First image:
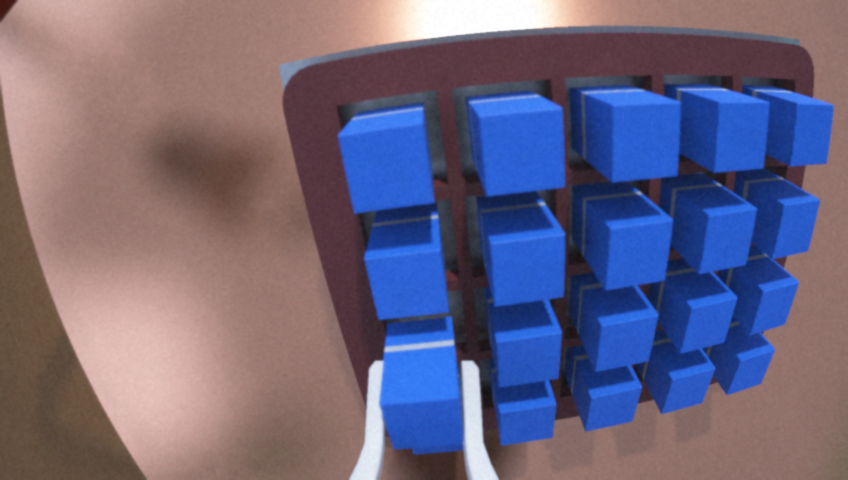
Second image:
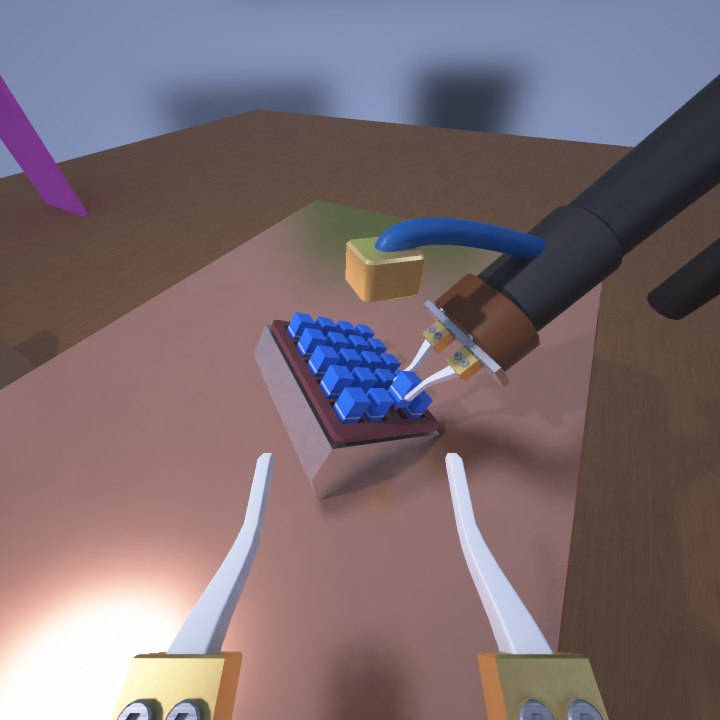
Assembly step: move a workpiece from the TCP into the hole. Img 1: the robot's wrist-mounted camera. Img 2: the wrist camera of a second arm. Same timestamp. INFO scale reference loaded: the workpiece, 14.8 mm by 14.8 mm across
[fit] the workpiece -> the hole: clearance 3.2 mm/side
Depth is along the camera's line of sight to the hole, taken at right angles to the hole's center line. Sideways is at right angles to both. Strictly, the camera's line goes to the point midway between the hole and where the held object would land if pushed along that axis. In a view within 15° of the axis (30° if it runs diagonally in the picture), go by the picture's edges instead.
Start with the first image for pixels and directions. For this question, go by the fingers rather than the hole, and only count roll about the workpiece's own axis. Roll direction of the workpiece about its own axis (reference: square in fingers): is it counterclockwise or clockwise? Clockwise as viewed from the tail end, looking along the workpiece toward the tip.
counterclockwise
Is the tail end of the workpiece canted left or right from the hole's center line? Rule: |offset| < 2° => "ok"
ok
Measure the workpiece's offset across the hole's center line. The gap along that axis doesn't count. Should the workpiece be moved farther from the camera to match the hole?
Yes
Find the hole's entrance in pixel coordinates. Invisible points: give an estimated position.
[424, 328]
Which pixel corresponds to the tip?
[423, 344]
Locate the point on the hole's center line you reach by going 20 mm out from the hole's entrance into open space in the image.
[424, 382]
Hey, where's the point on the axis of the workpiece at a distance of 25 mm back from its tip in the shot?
[423, 425]
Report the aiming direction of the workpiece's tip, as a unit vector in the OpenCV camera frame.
[0.00, -0.45, 0.89]
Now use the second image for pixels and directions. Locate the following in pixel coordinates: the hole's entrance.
[392, 409]
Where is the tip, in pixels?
[396, 400]
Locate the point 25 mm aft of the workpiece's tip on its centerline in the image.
[413, 377]
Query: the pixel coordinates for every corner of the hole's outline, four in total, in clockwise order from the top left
[376, 401], [394, 400], [408, 418], [390, 420]
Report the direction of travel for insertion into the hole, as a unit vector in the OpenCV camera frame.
[-0.46, 0.77, 0.44]
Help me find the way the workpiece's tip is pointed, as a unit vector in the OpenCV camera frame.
[-0.46, 0.77, 0.44]
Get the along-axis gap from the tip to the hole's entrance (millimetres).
10 mm
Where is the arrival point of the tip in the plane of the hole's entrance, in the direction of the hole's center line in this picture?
[389, 409]
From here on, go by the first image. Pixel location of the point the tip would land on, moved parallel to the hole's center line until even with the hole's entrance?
[423, 318]
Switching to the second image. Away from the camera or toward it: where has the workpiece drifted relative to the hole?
Toward it
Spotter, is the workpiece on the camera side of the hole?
Yes
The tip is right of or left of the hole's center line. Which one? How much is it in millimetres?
left, 2 mm
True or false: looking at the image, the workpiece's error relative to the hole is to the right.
False
